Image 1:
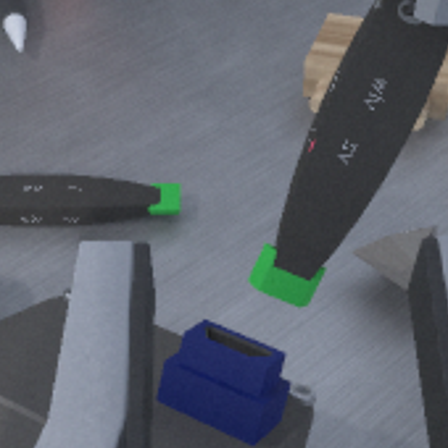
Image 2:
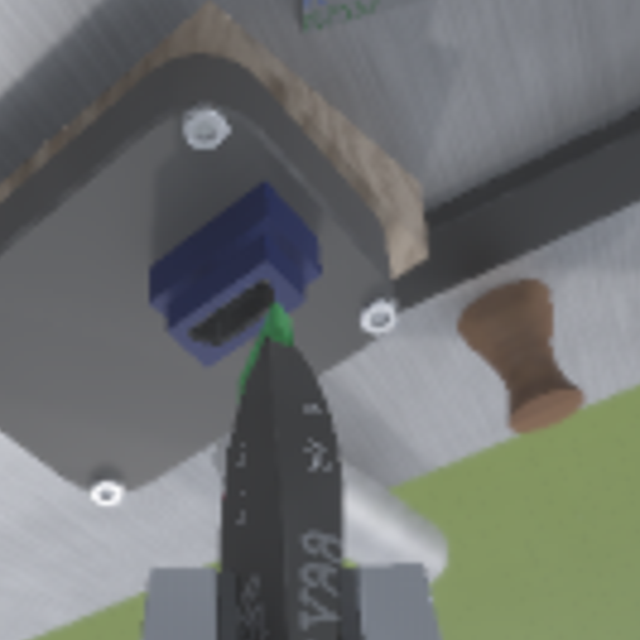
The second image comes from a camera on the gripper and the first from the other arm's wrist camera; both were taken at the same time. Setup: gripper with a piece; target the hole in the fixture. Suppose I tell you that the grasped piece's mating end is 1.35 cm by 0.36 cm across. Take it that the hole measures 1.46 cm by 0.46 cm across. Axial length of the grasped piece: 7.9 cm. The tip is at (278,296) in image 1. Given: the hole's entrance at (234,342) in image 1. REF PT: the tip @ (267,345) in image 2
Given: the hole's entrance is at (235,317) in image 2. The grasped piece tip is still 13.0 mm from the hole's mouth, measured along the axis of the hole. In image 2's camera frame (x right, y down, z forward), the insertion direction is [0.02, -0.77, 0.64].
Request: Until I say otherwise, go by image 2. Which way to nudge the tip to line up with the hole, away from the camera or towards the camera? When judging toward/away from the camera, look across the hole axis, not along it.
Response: away
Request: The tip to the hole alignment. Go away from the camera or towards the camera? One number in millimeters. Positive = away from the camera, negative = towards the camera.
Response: 4.7
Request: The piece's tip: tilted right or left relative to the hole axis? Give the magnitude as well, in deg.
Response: 0°
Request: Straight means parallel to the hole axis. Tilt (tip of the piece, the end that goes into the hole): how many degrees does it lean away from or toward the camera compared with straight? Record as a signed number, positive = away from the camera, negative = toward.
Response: 14°
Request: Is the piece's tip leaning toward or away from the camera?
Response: It's leaning away from the camera.
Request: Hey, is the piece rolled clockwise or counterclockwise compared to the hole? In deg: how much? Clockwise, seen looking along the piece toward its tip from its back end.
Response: counterclockwise, 28°
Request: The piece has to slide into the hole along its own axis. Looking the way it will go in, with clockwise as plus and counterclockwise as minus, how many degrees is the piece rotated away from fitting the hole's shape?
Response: -28°
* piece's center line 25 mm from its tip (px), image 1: (332,185)
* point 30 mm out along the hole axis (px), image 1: (266,209)
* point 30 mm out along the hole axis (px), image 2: (240,454)
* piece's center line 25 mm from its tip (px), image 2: (273,430)
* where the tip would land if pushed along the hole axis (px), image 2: (263,289)
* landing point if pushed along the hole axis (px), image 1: (264,352)
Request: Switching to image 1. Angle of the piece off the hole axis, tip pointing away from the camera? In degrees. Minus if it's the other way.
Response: -8
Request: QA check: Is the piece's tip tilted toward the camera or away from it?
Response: The tip is tilted 8° toward the camera.
